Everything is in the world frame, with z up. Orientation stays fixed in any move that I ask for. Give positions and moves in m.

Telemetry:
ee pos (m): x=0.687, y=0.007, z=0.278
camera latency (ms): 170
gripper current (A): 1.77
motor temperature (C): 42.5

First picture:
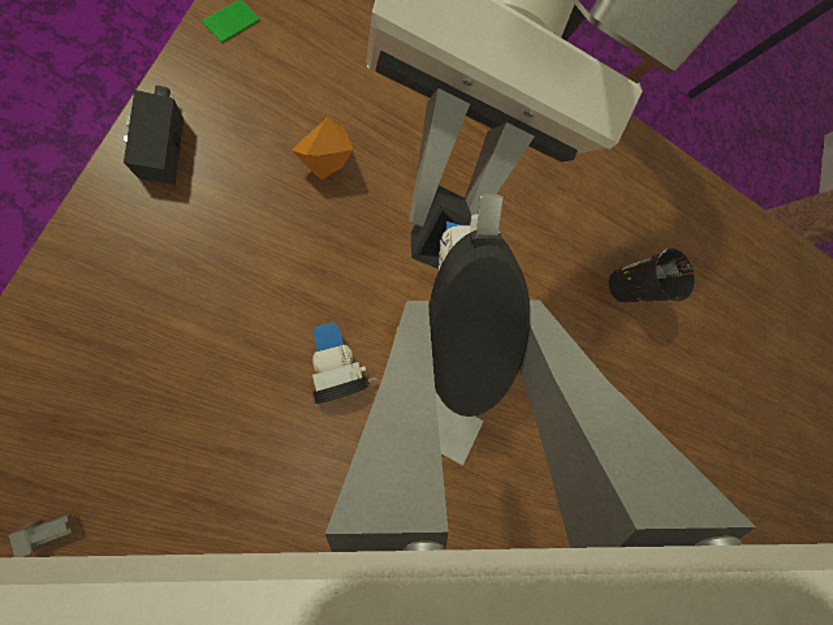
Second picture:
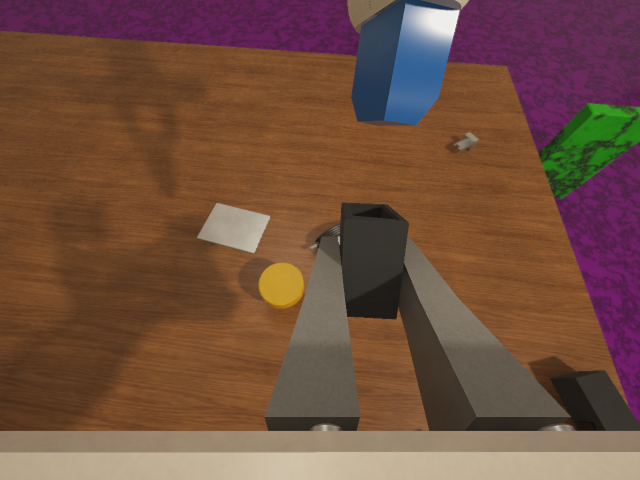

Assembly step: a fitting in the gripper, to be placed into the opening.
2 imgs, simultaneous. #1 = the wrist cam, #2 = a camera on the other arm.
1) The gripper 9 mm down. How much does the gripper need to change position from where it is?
x=0.000, y=0.000, z=-0.009
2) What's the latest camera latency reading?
170 ms
